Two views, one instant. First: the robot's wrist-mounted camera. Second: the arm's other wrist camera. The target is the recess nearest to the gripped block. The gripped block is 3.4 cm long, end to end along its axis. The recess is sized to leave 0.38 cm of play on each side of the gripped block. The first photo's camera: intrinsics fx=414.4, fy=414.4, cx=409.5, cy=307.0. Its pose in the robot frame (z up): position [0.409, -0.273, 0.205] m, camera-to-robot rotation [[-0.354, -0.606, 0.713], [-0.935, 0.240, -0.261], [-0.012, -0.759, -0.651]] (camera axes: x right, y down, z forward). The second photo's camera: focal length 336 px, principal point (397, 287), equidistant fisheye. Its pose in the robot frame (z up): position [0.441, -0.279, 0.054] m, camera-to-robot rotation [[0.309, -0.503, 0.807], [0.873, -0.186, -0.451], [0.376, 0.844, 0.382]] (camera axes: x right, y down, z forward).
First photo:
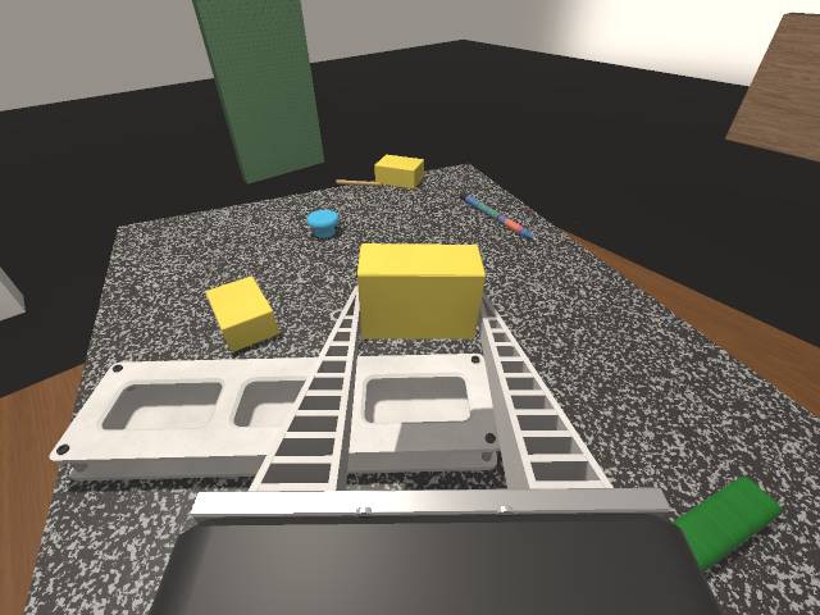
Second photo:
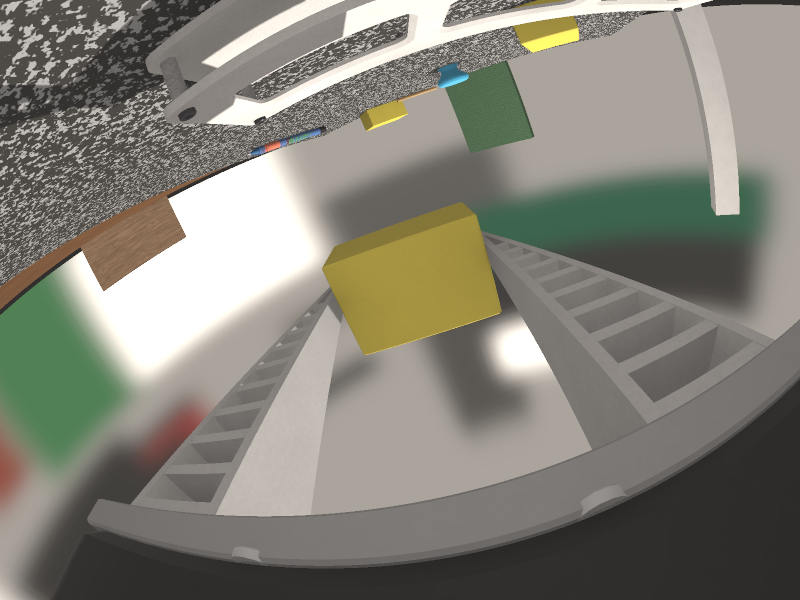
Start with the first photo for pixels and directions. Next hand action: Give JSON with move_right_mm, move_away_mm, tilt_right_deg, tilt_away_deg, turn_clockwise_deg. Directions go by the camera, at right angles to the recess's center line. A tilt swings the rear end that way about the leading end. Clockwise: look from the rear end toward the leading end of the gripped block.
{"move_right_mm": -0.5, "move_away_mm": 3.7, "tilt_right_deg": -2, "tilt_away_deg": 0, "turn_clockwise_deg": 0}
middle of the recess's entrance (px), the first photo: (416, 396)
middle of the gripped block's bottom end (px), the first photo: (417, 322)
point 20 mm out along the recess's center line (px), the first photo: (416, 372)
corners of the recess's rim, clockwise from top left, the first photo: (366, 376), (464, 374), (471, 418), (363, 421)
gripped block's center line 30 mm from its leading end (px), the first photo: (420, 267)
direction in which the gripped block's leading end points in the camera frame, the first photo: [-0.03, 0.76, 0.65]
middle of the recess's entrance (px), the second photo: (325, 63)
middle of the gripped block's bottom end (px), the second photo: (396, 231)
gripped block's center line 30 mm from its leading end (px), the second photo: (425, 309)
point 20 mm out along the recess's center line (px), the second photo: (350, 117)
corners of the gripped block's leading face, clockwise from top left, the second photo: (334, 246), (461, 201), (474, 214), (322, 267)
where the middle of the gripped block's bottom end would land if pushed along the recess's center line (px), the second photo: (322, 61)
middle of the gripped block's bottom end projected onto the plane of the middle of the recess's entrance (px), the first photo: (417, 402)

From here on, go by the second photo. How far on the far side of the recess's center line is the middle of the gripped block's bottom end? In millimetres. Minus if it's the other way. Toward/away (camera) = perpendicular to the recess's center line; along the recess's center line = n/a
-3.7

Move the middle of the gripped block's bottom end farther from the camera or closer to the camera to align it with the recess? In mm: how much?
farther, 3.7 mm
